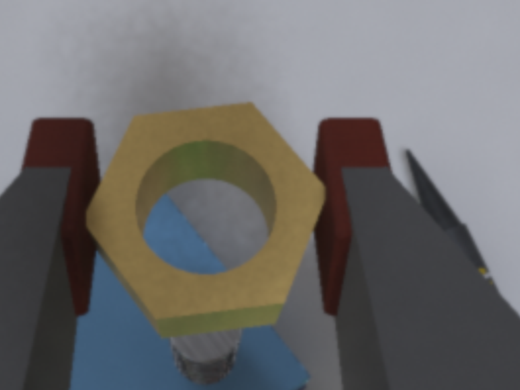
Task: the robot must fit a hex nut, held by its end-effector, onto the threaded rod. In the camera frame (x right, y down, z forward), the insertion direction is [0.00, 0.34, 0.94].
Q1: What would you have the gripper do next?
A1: It's lined up and straight, so slide it straight on.

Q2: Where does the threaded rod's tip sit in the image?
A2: (204, 324)

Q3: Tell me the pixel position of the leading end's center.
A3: (206, 237)

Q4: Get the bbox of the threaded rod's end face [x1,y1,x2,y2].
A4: [169, 290, 239, 360]

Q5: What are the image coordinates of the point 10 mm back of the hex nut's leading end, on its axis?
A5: (206, 214)

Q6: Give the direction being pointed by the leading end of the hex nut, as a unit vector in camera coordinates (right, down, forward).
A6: [0.00, 0.34, 0.94]

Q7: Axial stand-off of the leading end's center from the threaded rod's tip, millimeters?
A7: Hard to tell from nearly end-on: probably 49 to 68 mm. A look from the side would help.

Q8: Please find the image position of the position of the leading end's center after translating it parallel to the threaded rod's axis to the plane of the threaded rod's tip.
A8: (206, 324)

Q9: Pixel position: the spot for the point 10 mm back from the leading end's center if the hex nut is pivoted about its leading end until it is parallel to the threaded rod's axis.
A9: (206, 214)
